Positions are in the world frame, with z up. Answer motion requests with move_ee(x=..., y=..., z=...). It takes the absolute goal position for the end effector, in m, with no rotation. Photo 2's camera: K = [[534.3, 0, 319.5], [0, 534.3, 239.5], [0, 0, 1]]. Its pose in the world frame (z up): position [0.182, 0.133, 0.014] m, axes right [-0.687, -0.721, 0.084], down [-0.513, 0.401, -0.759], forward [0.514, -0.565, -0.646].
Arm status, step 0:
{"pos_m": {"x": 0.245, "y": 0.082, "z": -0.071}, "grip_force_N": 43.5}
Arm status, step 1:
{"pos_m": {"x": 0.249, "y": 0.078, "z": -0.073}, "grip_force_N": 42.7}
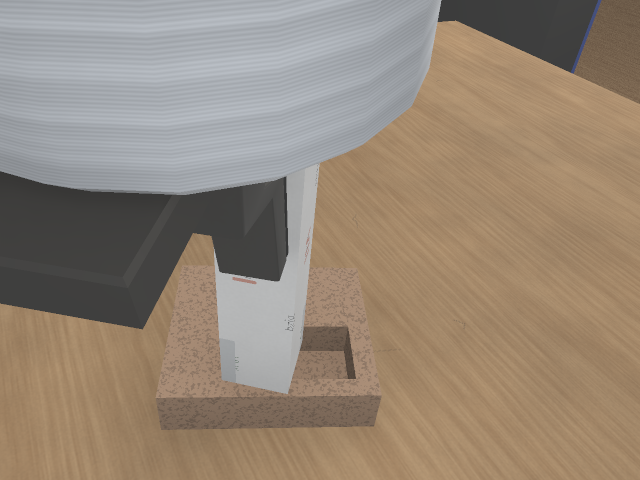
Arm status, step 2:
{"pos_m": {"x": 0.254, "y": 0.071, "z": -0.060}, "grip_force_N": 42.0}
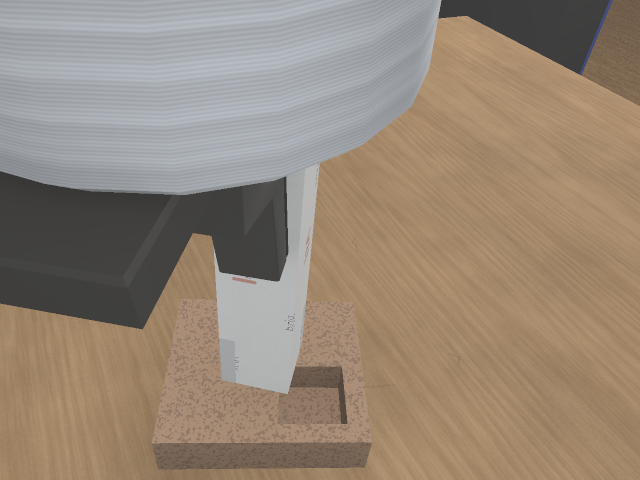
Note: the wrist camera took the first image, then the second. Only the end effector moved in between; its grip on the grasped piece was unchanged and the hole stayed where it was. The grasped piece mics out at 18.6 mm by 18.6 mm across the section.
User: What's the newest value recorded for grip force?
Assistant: 42.0 N
